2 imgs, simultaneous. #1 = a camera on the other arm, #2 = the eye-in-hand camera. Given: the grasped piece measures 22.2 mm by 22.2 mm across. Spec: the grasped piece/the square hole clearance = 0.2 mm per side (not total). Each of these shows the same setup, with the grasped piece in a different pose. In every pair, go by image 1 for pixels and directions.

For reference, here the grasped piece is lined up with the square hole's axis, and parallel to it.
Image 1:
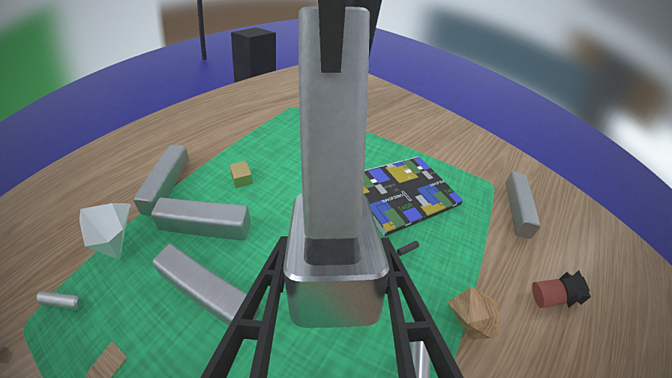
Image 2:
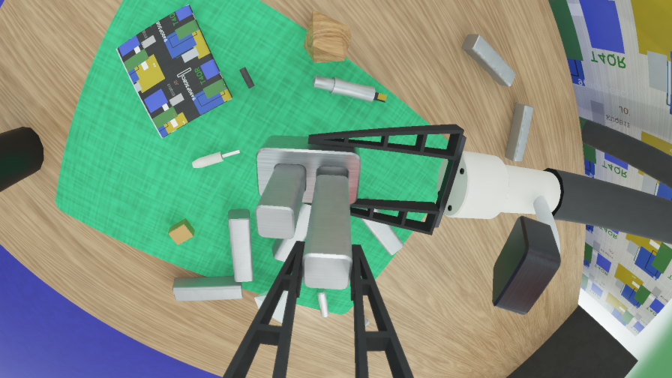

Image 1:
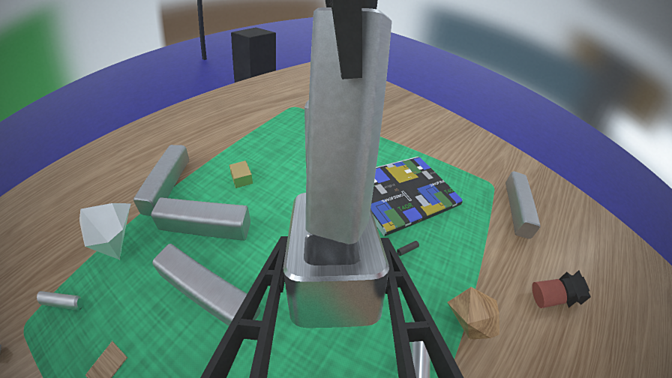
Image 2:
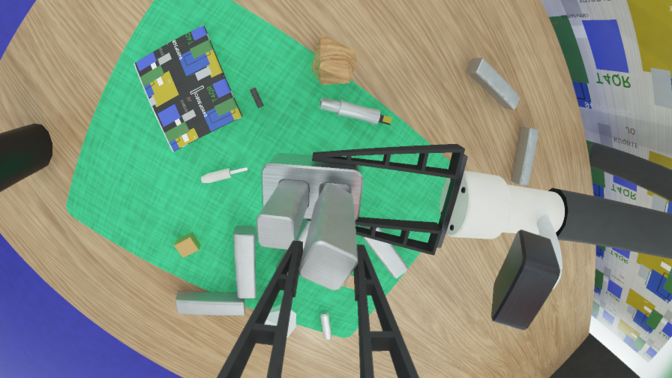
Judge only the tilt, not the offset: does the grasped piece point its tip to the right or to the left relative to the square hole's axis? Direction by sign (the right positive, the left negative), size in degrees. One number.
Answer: -3

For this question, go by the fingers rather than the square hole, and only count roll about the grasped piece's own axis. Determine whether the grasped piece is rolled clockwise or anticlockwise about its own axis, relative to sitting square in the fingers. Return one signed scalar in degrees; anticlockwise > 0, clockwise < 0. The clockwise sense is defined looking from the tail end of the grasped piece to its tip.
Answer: -24

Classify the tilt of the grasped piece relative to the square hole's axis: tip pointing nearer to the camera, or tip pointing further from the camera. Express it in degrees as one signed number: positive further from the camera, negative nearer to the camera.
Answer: 2

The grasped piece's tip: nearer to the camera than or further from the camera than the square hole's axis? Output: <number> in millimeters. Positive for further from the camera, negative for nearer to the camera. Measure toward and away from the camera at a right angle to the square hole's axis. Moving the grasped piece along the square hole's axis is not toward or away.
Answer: 0

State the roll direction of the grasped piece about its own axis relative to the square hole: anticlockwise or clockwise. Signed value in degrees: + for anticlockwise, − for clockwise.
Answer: -24

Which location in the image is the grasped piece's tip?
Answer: (337, 226)

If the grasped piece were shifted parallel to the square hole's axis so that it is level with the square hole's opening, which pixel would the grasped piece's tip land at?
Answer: (337, 247)

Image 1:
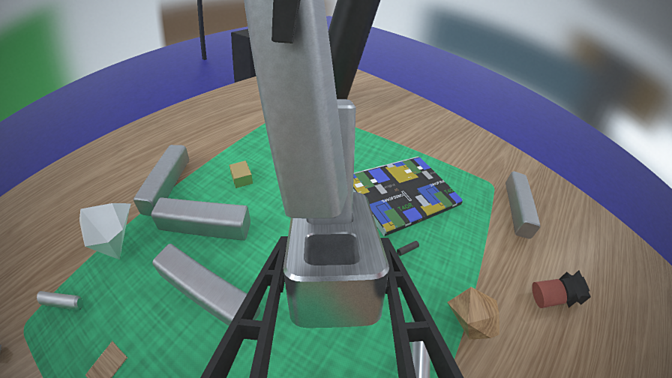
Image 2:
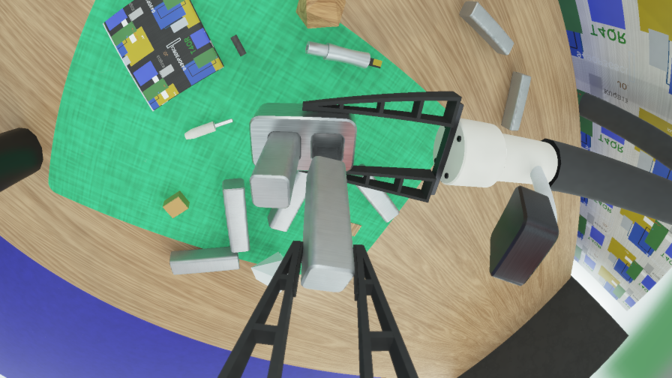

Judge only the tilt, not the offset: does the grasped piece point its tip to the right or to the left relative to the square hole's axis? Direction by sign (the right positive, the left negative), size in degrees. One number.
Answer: 7

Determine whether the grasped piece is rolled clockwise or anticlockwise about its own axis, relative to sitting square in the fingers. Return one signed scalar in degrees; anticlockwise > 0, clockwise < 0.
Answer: -15

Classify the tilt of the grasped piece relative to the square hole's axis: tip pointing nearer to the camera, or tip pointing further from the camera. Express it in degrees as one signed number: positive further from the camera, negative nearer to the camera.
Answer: 2

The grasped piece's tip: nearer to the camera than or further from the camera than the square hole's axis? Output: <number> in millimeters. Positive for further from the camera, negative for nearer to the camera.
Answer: 0

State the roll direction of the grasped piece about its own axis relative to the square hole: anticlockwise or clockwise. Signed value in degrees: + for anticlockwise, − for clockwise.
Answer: -14

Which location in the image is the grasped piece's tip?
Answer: (317, 204)

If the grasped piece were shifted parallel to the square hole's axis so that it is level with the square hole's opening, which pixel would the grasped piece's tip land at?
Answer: (319, 246)

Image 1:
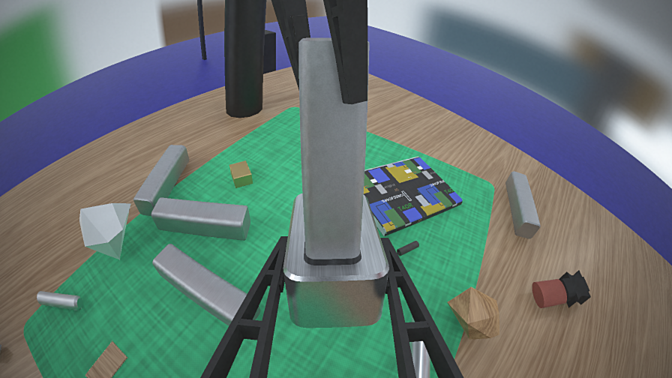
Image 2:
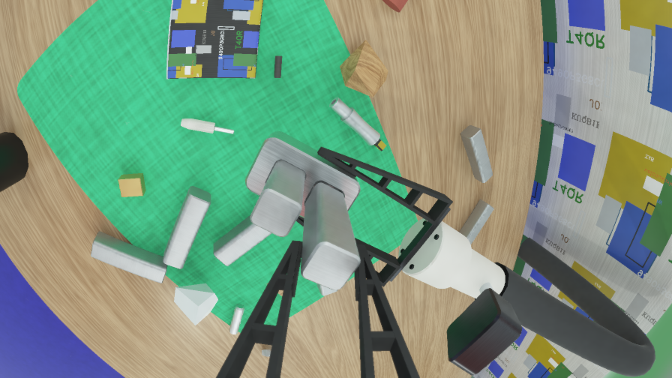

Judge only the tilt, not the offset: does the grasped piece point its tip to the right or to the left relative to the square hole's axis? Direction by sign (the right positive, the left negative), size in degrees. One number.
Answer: 0

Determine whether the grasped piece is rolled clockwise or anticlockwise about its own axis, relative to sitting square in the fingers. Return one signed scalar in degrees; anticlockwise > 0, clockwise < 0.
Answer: -27

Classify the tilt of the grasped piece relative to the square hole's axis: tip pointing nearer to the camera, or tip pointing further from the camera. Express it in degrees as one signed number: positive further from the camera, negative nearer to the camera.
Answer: 0

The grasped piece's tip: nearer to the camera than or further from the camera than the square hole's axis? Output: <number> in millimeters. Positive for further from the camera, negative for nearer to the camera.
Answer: 0

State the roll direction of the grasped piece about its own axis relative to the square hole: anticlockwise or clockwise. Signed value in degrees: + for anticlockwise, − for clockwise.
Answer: 0

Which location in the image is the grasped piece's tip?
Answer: (332, 244)

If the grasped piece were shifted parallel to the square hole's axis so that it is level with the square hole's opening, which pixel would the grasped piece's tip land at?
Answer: (332, 247)

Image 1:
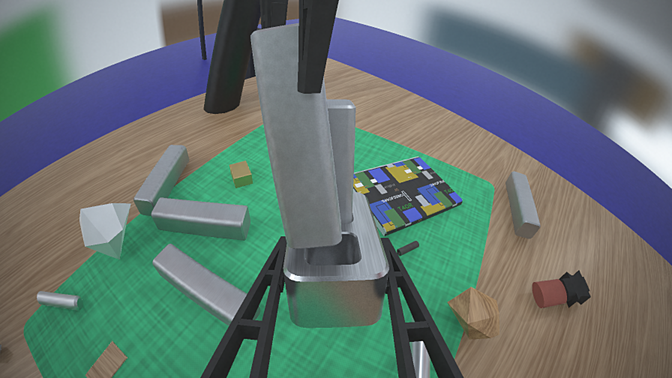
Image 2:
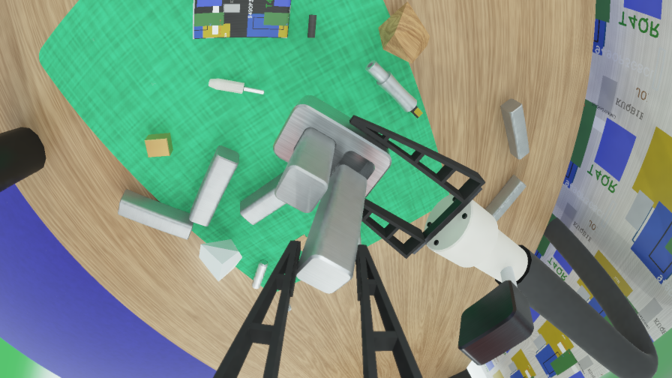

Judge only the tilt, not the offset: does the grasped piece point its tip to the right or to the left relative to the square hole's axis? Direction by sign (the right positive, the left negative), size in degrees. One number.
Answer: 7

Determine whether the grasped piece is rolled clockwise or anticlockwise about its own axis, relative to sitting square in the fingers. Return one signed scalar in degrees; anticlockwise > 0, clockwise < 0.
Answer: -29

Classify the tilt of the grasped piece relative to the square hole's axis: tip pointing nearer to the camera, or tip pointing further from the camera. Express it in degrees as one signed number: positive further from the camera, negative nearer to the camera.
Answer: -3

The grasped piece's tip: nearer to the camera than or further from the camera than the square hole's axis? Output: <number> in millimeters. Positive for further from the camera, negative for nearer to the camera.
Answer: 1

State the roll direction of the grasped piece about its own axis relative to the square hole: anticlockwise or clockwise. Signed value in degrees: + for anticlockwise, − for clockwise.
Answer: -2

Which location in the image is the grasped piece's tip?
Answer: (315, 234)

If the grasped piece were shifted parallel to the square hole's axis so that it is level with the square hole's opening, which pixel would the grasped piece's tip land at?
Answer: (315, 246)

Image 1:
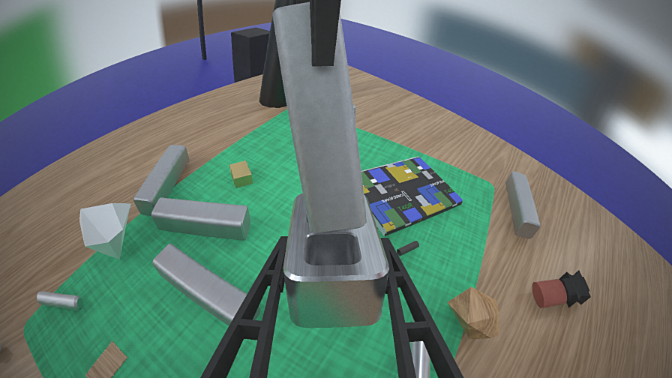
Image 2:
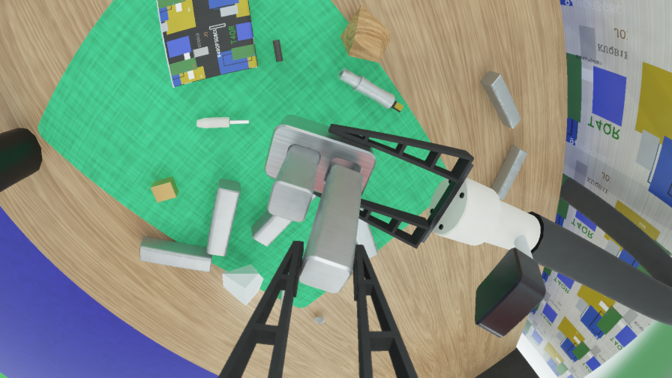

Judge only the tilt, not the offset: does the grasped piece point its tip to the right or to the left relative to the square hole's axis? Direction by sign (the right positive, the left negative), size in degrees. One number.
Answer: 8

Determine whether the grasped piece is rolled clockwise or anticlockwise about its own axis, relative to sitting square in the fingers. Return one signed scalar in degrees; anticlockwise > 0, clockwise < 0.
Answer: -16

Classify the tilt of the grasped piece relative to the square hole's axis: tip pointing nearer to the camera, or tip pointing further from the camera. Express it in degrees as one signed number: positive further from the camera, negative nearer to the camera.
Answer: -4

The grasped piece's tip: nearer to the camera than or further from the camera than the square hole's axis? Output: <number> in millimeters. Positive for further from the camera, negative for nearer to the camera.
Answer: 0

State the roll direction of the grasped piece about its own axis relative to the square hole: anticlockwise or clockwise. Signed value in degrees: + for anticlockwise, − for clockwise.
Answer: -1

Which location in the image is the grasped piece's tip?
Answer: (337, 219)

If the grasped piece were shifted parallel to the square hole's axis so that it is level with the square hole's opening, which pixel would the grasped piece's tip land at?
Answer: (337, 247)
